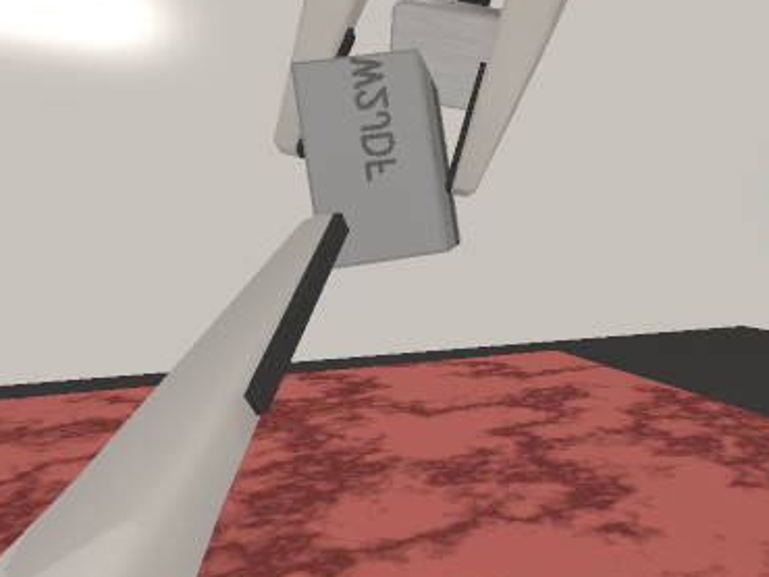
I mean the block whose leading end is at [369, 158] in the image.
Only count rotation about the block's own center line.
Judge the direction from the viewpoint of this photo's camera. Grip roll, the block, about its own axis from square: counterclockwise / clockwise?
Counterclockwise

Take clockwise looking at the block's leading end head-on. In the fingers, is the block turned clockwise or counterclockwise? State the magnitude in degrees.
Counterclockwise, 22°

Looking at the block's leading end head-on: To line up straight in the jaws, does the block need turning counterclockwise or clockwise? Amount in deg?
Clockwise, 22°

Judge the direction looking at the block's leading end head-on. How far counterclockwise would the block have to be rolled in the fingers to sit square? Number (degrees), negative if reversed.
-22
